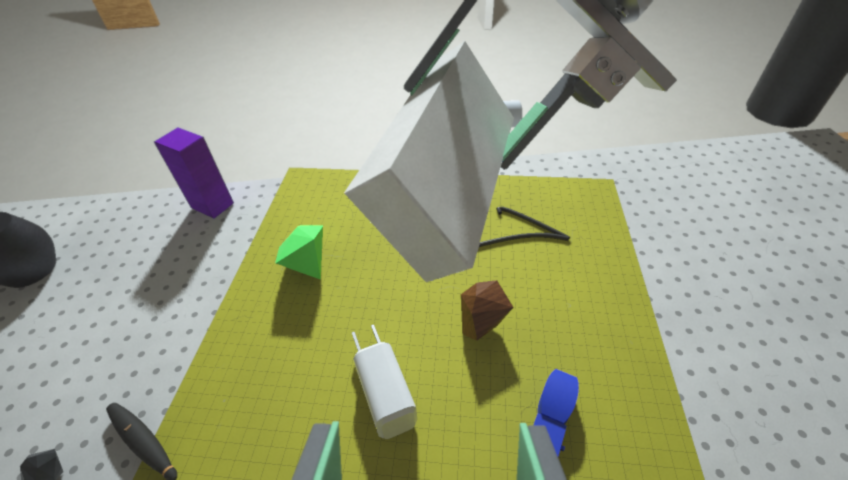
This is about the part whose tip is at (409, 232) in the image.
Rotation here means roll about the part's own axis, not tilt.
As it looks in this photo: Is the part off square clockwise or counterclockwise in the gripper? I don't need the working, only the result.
clockwise
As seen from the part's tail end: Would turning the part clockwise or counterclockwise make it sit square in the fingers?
clockwise
